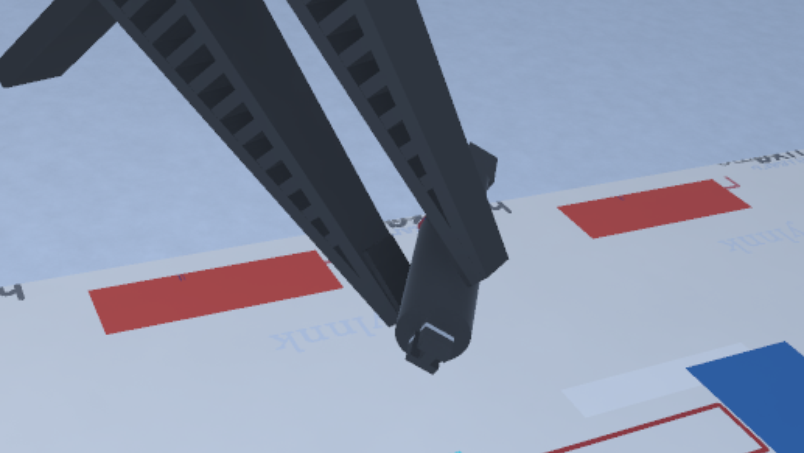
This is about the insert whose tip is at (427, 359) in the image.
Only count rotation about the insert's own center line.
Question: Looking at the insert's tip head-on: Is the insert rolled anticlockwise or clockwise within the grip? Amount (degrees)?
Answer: Anticlockwise, 18.1°

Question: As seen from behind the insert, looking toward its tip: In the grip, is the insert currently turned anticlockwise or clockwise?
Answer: Clockwise
